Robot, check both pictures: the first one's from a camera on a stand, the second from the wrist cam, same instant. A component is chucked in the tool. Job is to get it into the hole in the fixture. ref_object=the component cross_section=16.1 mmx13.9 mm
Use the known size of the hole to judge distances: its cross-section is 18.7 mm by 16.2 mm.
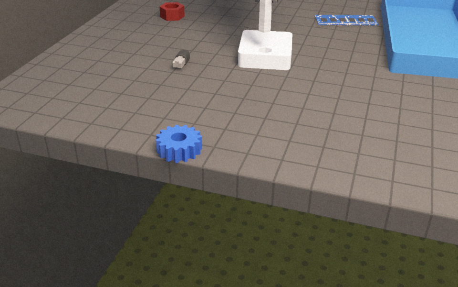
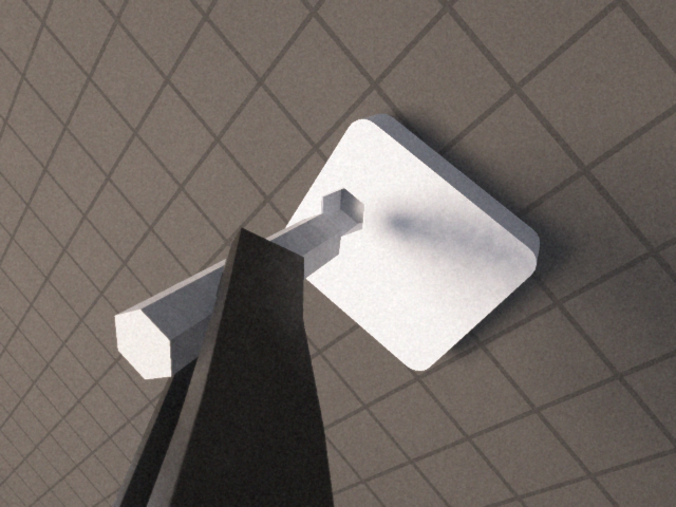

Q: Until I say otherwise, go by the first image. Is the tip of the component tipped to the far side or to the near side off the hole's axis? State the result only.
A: far side

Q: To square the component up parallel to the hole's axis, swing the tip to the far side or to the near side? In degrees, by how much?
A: near side, 2 deg

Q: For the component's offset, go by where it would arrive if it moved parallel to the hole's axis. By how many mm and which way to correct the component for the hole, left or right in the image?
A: 1.8 mm right

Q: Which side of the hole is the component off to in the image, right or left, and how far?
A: Left, 1.8 mm

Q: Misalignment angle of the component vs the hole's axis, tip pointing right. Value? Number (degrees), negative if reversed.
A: 0

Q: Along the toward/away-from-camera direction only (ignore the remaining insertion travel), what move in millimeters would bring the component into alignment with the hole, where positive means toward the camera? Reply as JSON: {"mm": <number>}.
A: {"mm": 3.1}

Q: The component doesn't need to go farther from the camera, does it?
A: No, it doesn't.

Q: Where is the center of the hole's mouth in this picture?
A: (265, 49)

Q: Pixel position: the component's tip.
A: (264, 30)

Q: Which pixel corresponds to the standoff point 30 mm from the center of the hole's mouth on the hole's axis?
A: (266, 26)

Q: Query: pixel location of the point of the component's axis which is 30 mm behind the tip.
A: (265, 6)

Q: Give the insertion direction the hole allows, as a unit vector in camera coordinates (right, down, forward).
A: [-0.01, 0.83, 0.56]

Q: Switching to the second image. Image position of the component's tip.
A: (320, 236)

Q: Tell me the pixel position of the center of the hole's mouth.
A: (342, 213)

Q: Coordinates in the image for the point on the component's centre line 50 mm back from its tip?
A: (214, 301)

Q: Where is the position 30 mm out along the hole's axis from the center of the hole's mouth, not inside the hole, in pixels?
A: (302, 240)

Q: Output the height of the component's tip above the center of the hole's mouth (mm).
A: 24.5 mm

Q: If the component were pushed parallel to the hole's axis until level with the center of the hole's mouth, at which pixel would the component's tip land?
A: (351, 214)

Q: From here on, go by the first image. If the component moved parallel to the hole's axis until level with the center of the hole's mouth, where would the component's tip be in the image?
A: (263, 48)

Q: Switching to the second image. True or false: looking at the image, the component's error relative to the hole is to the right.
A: True

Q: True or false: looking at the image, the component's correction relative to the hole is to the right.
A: False
